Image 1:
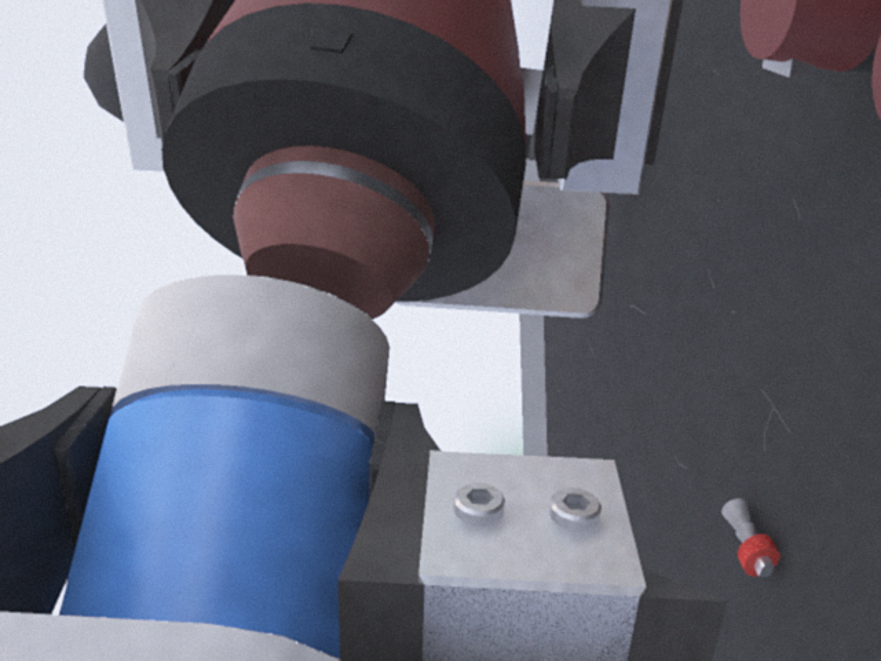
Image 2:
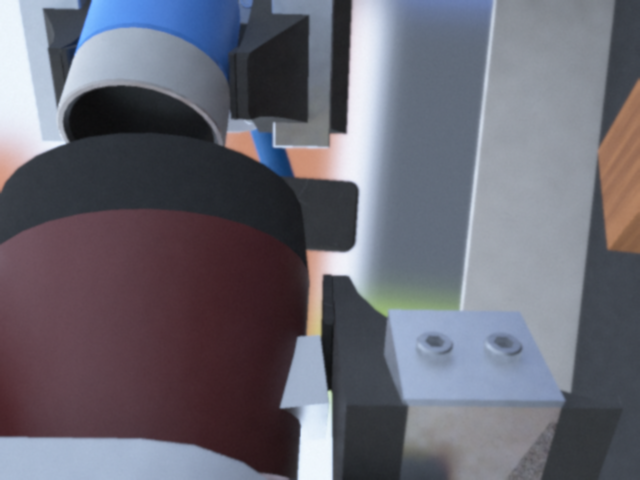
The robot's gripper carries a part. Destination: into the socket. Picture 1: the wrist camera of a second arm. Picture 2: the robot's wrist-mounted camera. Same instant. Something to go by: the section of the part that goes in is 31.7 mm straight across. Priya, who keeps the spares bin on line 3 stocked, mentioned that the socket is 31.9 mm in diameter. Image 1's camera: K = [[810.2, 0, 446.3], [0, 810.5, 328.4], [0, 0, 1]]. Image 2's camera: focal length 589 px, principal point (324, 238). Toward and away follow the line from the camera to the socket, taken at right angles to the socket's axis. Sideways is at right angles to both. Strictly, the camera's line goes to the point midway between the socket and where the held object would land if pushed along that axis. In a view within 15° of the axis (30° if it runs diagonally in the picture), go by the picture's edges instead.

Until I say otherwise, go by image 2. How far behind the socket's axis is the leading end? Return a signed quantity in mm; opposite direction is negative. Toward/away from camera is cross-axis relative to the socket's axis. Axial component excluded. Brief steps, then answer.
Image 2: leading end at (162, 172), socket at (142, 140)
Image 1: leading end at (319, 286), socket at (266, 338)
Let g be the gap along the axis, d the offset away from image 2's camera, and s the offset to the right in image 2
s ≈ 5.3 mm
In image 2 it looks 5.7 mm out along the axis: 0.79 g + 0.62 d - 0.01 s = 5.7
In image 1 it looks 6.5 mm across the axis (right is positive): -0.56 d + 0.83 s = 6.5
Solving: g = 10.2 mm, d = -3.8 mm
Answer: -3.8
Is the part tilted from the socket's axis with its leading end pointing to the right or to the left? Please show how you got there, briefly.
Leading end at (162, 172)
50 mm back along its center line: (152, 405)
If it were straight, that would be at (119, 407)
The difference has a component of 32.0 px to the right
At about 6.08 px/mm, that's 32.0 / 6.08 = 5.3 mm
Its back end leans asin(5.3 / 50) = 6° that way, so its leading end points to the left
Answer: Left
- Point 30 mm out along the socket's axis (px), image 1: (294, 175)
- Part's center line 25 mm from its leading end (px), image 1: (353, 161)
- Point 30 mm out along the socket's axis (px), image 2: (118, 256)
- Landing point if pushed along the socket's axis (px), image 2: (169, 135)
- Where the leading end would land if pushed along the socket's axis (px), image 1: (310, 345)
